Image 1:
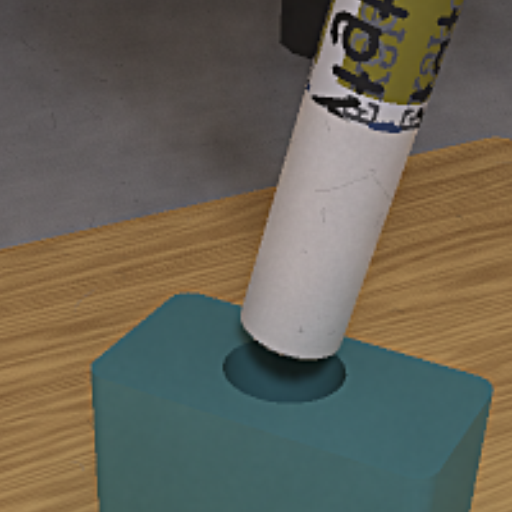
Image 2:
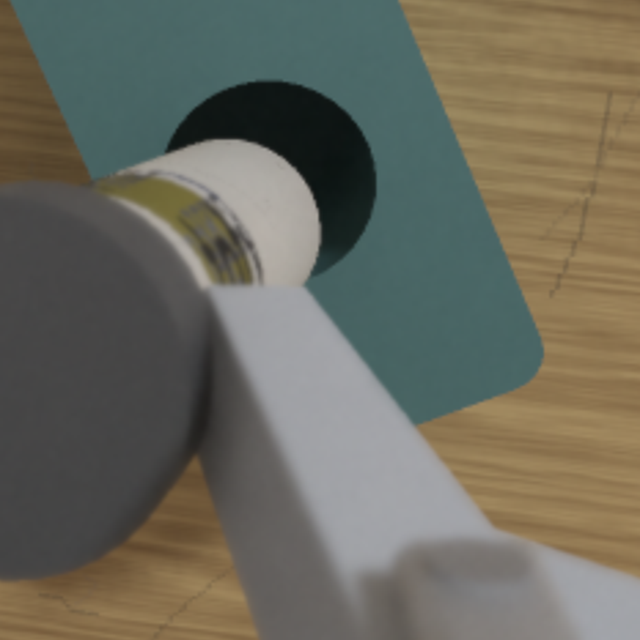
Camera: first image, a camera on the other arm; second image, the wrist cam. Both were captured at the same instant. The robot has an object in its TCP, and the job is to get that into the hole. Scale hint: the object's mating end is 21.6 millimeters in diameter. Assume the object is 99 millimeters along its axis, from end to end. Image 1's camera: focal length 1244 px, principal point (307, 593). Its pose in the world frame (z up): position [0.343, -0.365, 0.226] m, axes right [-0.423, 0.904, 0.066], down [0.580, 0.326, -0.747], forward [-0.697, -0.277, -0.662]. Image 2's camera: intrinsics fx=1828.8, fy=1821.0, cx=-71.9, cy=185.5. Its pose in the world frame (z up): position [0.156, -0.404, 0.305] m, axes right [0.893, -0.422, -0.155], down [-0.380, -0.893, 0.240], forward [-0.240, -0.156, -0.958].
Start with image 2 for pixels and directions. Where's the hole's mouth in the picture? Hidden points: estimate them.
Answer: (267, 185)

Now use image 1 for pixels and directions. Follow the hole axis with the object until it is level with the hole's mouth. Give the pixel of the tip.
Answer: (288, 353)

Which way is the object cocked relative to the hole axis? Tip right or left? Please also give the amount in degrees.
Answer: 13° left

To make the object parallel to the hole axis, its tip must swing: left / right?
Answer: Right

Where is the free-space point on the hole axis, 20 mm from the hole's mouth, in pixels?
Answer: (290, 280)

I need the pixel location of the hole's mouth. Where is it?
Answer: (284, 369)

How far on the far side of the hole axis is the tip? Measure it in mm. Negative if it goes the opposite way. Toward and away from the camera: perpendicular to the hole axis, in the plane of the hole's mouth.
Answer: 6

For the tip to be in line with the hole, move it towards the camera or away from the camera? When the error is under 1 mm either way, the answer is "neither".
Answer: Towards

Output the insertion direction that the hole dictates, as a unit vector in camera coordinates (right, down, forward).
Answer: [-0.07, 0.75, 0.66]

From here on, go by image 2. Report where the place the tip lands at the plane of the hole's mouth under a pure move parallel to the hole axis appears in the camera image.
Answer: (227, 218)

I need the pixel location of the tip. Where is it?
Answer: (227, 230)

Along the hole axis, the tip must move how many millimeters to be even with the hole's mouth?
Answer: 5 mm

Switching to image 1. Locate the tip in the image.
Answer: (289, 332)

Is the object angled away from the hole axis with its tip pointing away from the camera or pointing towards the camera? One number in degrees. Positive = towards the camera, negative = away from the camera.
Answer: 0

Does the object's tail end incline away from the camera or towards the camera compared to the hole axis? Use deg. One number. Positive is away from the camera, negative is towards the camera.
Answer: 0

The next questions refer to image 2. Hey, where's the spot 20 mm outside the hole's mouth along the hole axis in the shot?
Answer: (271, 229)

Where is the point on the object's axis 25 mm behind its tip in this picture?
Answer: (190, 255)
